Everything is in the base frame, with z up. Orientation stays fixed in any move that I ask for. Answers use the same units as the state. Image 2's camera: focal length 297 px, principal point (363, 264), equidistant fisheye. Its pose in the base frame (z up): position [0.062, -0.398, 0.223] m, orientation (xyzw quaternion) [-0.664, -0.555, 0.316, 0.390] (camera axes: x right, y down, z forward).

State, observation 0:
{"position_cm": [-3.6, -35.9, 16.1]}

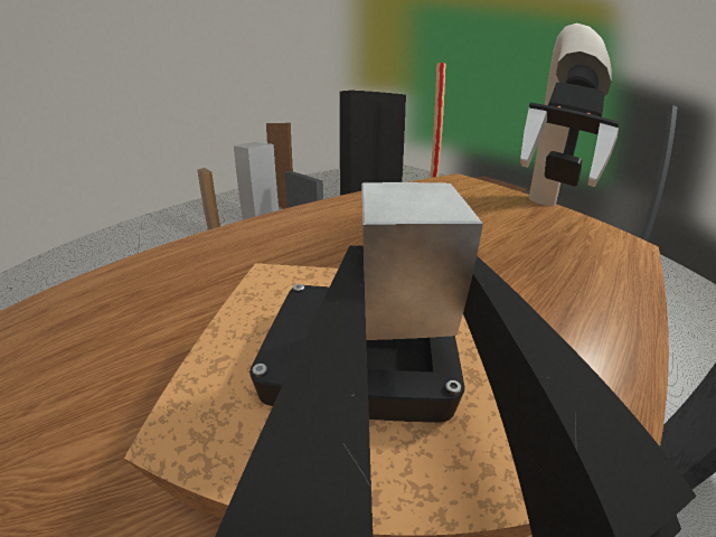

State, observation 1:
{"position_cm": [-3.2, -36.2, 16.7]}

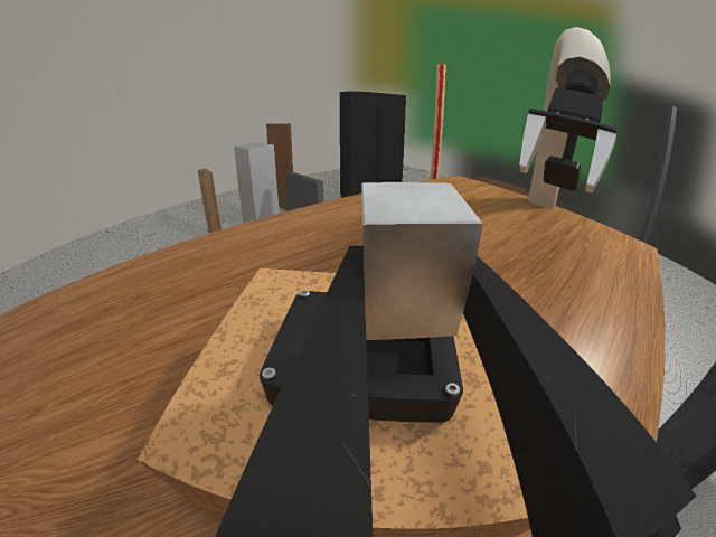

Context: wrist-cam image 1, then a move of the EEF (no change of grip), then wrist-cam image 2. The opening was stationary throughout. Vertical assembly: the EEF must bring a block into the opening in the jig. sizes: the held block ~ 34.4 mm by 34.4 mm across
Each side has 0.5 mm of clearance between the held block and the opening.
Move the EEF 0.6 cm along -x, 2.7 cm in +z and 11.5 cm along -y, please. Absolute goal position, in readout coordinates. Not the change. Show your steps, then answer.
Now at [-3.2, -36.2, 16.7]
Move by [-0.6, -11.5, 2.7]
x: -3.2 - 0.6 = -3.8
y: -36.2 - 11.5 = -47.7
z: 16.7 + 2.7 = 19.4
=> [-3.8, -47.7, 19.4]
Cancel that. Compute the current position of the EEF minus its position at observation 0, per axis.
[0.4, -0.3, 0.6]
